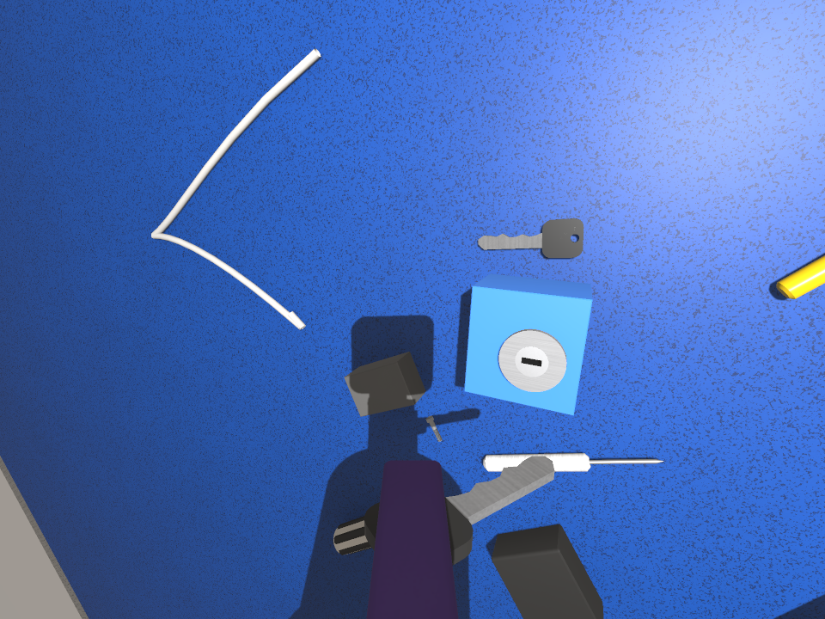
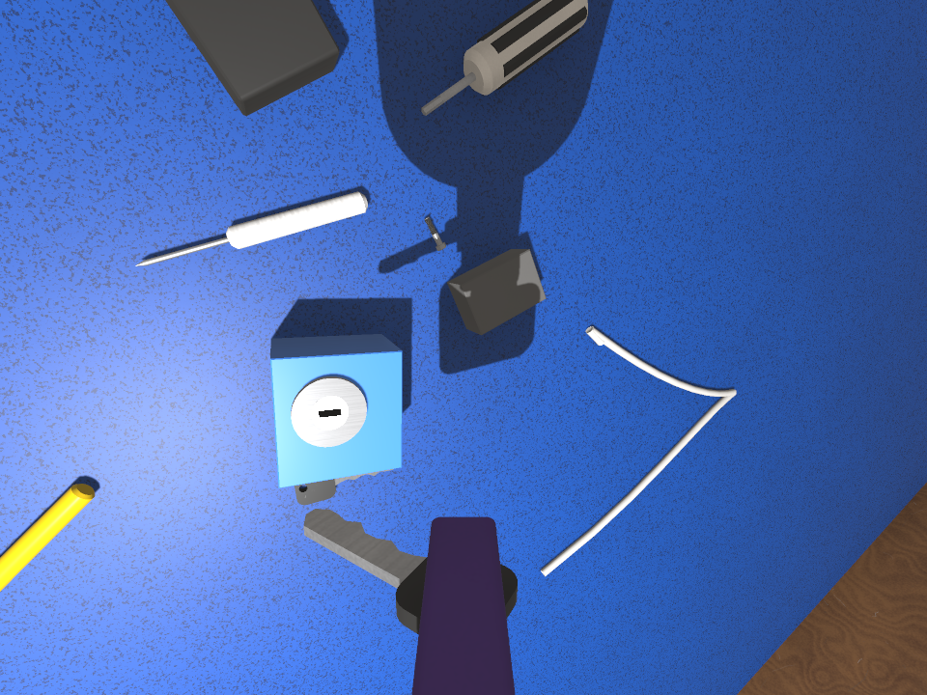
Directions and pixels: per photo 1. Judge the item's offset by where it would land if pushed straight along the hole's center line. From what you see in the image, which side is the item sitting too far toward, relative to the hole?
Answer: The right

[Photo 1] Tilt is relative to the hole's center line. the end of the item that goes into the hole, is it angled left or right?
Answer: right

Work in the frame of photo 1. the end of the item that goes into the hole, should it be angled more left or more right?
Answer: left
